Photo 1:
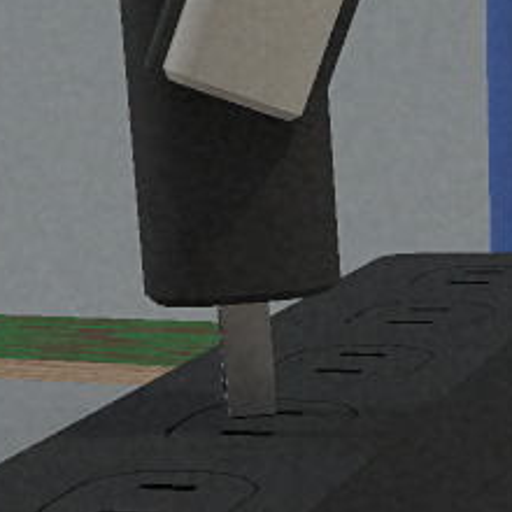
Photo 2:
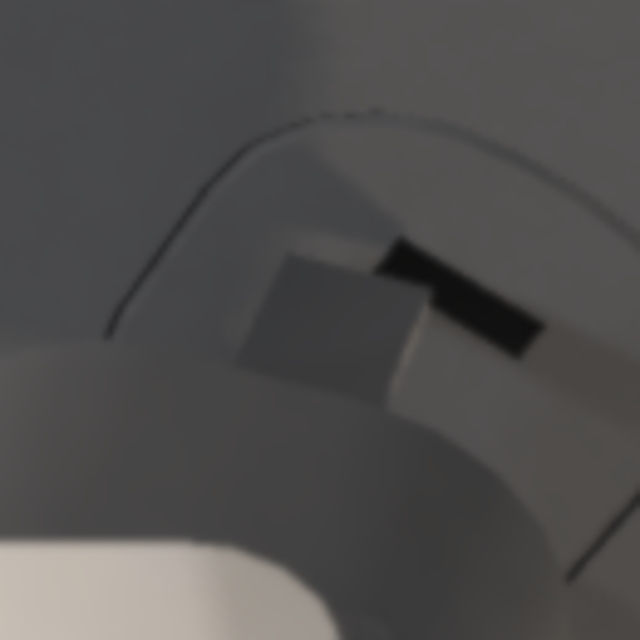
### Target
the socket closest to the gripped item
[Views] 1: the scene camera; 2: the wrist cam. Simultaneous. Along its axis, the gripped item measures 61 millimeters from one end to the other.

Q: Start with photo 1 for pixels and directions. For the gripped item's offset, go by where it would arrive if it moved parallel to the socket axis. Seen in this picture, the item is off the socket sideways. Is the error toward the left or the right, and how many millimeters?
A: Toward the left, 1.6 mm

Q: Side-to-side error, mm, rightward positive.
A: -1.6 mm

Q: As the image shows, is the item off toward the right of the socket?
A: No

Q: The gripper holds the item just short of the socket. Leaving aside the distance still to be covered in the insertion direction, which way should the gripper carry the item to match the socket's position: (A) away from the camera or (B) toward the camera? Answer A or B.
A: B

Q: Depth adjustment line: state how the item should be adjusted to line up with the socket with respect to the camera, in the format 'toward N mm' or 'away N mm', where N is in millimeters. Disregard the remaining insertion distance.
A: toward 0.6 mm

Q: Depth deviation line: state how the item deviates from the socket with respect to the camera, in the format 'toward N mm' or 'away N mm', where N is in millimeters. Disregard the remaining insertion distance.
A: away 0.6 mm
